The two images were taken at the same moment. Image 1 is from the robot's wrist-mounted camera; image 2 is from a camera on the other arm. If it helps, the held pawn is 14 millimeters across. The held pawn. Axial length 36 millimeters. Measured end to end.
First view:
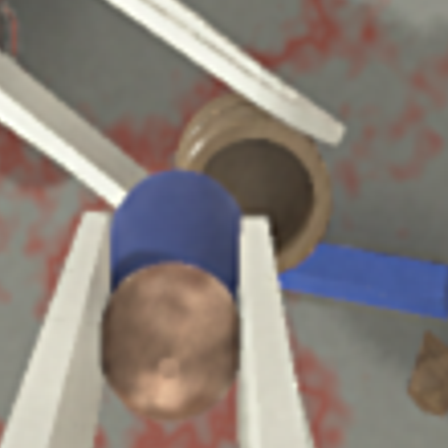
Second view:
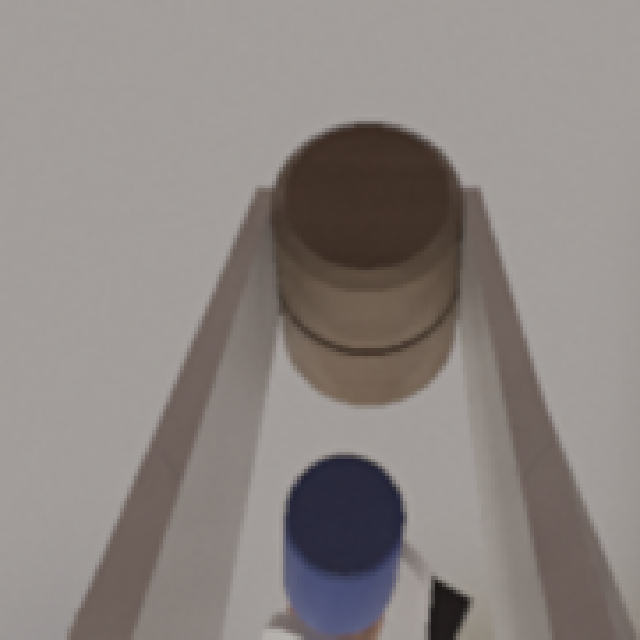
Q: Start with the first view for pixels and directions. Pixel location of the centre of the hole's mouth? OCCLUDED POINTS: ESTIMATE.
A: [254, 199]
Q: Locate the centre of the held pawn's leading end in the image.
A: [178, 236]
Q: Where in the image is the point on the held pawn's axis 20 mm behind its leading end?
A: [173, 301]
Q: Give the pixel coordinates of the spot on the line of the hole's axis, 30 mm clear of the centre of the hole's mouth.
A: [267, 263]
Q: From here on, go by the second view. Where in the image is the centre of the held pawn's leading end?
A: [345, 513]
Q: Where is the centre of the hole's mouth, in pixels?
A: [369, 322]
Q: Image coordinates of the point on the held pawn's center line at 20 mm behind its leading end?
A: [339, 580]
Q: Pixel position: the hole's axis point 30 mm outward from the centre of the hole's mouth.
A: [371, 450]
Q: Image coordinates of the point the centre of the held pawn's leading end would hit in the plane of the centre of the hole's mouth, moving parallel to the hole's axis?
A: [339, 403]
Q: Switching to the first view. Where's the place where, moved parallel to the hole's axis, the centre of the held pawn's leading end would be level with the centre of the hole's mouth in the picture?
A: [179, 183]
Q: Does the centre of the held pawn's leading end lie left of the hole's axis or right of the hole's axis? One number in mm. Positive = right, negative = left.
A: -9.0
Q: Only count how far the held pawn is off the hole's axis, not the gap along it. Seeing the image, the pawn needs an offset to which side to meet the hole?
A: The right
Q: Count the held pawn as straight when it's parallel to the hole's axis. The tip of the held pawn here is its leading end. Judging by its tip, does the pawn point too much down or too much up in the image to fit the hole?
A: up
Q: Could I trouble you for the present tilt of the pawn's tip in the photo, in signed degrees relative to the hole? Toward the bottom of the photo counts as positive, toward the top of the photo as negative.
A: -3°
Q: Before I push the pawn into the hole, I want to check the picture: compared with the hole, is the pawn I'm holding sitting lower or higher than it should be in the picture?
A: higher
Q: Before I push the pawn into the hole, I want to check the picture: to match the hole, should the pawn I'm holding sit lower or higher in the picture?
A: lower
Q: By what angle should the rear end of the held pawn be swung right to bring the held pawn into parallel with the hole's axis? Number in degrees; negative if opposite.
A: 1
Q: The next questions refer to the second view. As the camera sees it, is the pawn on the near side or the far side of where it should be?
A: the near side
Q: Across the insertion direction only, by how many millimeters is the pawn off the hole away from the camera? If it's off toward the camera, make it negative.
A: -8.6 mm
